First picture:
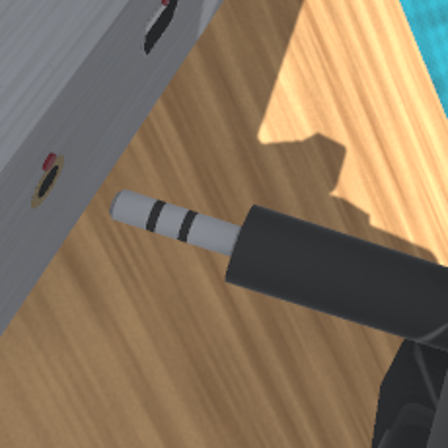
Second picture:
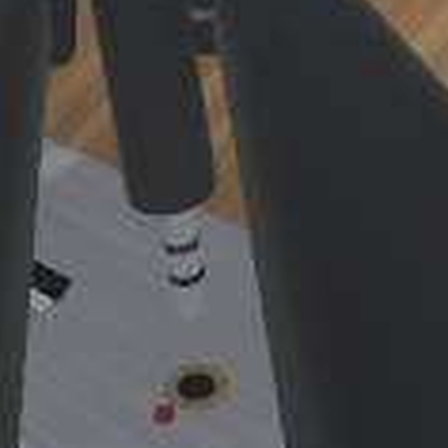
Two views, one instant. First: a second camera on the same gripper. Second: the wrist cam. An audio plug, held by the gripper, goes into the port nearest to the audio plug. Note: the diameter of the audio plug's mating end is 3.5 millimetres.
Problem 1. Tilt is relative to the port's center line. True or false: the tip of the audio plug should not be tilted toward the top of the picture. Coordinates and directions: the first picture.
False

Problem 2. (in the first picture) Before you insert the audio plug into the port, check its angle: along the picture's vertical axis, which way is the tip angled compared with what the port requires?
Down

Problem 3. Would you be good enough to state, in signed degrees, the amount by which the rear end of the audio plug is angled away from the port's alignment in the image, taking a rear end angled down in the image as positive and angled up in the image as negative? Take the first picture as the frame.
-6°

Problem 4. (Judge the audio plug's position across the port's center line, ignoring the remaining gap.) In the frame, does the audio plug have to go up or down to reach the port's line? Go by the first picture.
It has to go down in the frame.

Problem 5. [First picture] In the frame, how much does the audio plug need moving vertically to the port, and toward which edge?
0.8 mm, toward the bottom edge

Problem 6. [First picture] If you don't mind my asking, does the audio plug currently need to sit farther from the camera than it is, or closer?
closer

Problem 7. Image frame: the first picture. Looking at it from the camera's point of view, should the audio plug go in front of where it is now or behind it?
front

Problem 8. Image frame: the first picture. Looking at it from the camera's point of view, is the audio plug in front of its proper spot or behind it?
behind

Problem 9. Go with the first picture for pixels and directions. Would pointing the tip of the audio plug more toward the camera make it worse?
No
